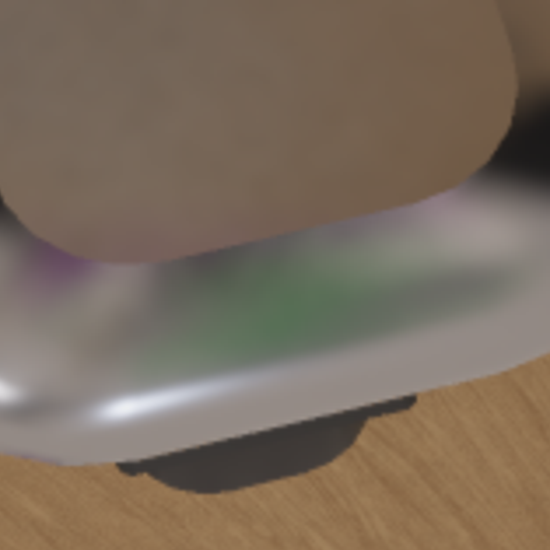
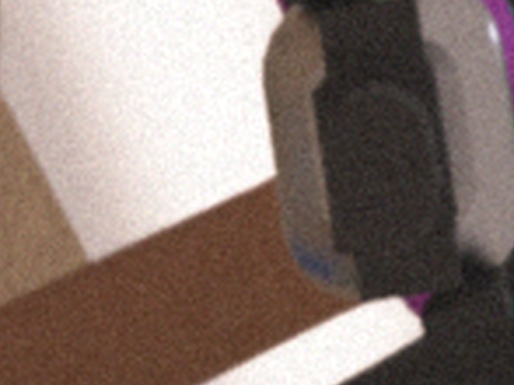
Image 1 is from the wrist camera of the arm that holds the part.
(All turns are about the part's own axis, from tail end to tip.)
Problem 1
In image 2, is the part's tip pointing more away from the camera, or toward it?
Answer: toward
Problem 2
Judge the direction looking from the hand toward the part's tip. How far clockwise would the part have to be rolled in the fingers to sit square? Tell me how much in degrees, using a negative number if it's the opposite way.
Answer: 14
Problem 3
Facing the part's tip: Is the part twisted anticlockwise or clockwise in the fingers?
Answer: clockwise
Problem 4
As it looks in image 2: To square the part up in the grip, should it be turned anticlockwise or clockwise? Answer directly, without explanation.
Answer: anticlockwise
